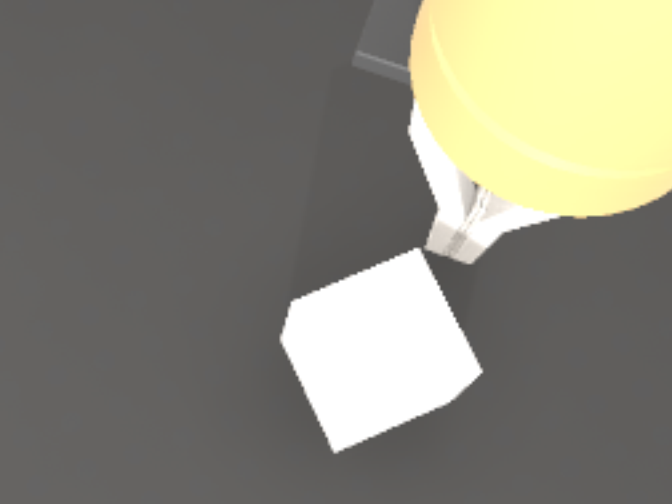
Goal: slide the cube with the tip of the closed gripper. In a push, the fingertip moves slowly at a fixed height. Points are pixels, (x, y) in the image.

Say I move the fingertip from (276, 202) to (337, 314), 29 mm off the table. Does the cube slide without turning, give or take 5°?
No
